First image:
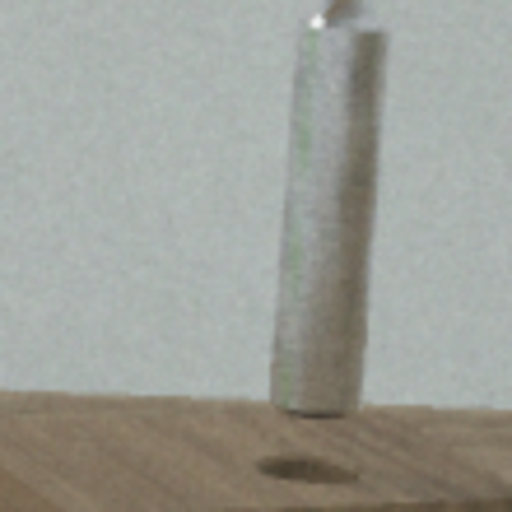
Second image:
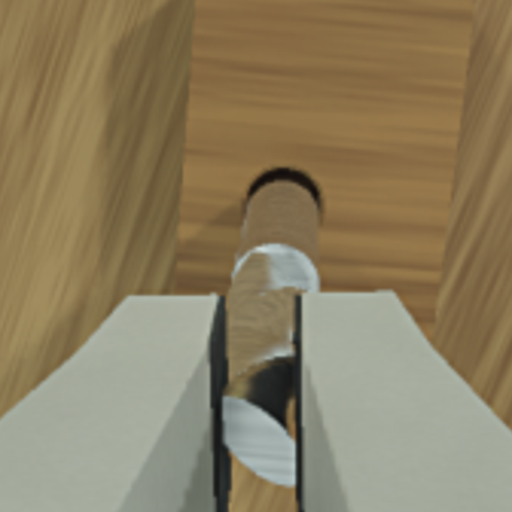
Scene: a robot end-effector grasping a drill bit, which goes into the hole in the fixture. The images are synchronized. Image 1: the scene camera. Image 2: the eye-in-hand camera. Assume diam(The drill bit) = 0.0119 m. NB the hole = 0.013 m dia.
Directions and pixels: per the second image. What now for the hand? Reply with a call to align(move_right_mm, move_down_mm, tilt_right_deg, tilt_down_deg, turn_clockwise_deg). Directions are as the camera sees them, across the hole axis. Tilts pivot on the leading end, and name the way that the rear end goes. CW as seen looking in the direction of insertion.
align(-0.1, -0.1, 0, 0, 0)
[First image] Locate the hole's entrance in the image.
(309, 468)
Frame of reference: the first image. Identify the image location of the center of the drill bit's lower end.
(314, 410)
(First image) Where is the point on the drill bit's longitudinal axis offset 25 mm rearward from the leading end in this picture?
(329, 217)
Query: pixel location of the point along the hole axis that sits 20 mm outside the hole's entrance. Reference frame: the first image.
(320, 315)
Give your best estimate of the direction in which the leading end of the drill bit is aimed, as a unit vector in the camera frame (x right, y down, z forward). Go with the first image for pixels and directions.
[-0.09, 0.97, 0.24]
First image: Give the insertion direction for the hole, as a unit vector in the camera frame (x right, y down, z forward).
[-0.09, 0.96, 0.25]
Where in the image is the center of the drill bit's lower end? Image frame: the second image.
(282, 215)
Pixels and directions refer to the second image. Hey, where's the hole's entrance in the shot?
(283, 206)
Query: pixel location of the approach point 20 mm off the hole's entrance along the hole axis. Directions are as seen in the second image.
(280, 229)
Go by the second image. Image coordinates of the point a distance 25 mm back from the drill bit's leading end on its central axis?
(279, 248)
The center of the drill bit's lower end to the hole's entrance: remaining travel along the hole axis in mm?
8 mm
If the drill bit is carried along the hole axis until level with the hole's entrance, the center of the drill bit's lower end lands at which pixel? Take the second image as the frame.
(283, 207)
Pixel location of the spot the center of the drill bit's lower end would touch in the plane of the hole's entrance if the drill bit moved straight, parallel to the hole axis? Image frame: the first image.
(309, 468)
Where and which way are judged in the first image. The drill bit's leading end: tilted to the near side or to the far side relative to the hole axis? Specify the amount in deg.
0°
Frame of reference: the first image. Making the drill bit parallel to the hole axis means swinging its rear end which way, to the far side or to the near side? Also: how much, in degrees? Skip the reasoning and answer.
0°
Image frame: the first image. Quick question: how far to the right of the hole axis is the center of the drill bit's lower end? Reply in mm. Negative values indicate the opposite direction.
0
